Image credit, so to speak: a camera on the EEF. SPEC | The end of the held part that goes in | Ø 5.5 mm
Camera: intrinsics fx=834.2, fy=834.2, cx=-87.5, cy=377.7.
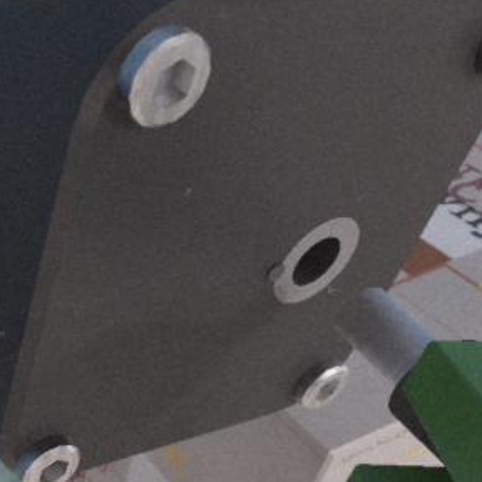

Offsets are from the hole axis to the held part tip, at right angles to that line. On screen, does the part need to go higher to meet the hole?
Yes
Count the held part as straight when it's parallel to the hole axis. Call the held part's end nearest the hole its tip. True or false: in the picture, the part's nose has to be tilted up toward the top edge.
False
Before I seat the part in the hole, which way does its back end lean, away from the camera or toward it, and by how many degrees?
Toward the camera, by 6.0 degrees.
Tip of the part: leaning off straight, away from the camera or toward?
Away
